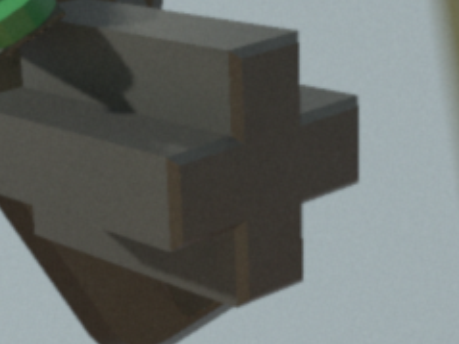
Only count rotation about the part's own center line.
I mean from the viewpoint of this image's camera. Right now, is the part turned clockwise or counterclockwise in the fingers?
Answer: Clockwise

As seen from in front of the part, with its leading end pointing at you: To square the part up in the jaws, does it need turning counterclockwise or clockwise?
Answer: Counterclockwise
